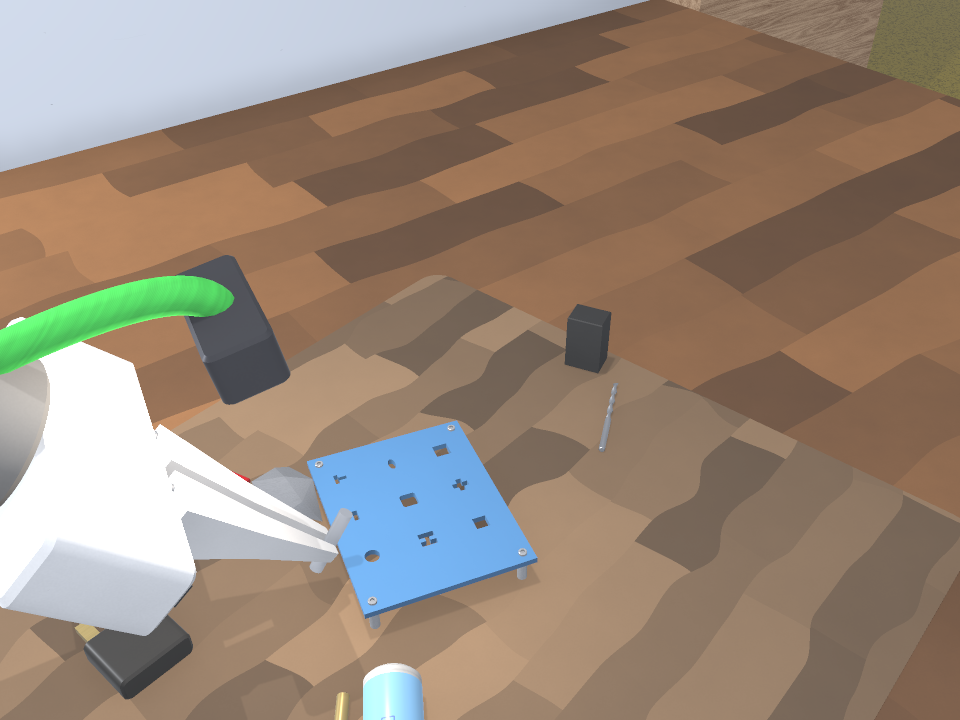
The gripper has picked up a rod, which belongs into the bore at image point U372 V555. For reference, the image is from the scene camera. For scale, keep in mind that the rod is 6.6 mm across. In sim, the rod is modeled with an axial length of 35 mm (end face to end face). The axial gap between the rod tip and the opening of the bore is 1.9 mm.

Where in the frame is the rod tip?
(315, 568)
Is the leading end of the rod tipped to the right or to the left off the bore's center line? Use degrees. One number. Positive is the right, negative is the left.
-31
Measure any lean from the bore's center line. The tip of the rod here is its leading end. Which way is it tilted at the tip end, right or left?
left
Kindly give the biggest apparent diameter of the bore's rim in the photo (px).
16
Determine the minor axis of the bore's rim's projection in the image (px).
12
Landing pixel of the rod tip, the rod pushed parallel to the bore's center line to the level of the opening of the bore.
(316, 571)
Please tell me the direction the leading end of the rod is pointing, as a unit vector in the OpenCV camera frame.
[-0.46, 0.82, 0.33]
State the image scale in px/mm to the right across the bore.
2.1
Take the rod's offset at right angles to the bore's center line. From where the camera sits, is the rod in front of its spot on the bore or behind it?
in front
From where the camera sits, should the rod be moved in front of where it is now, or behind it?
behind
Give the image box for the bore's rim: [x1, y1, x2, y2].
[364, 549, 380, 562]
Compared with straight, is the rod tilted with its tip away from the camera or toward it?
It's tilted with its tip toward the camera.
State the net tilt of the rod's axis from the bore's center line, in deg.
32
